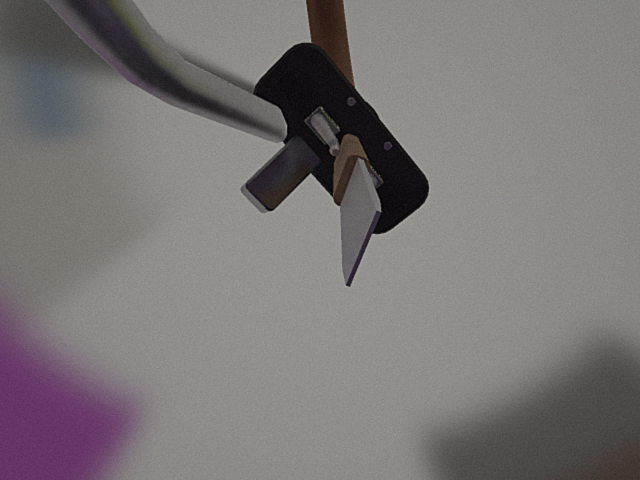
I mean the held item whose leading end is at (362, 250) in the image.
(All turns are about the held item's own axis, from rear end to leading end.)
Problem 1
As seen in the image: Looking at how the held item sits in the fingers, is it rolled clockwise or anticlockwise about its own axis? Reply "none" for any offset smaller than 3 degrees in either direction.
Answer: Anticlockwise

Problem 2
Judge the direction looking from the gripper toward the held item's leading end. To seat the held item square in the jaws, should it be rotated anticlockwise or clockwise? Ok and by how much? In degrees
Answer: 29 degrees anticlockwise

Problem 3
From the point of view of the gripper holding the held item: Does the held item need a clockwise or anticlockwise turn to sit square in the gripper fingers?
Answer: Anticlockwise

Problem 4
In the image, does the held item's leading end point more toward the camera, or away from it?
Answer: Toward
